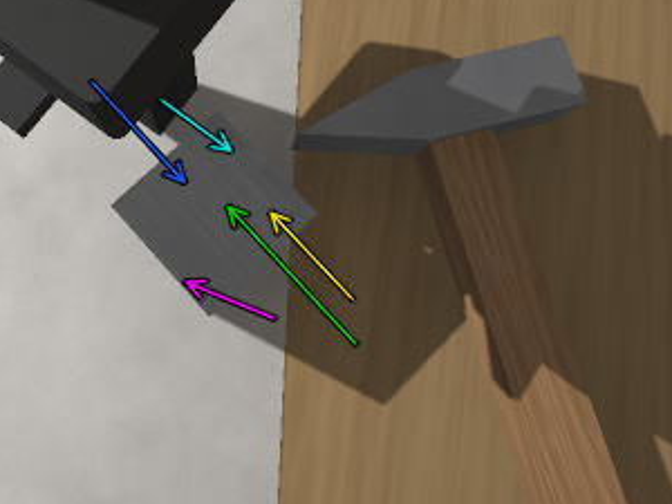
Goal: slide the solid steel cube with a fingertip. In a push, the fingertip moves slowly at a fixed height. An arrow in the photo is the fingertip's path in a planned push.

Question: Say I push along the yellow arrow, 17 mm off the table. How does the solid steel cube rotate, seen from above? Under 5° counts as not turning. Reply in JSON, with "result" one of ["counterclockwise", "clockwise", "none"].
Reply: {"result": "counterclockwise"}
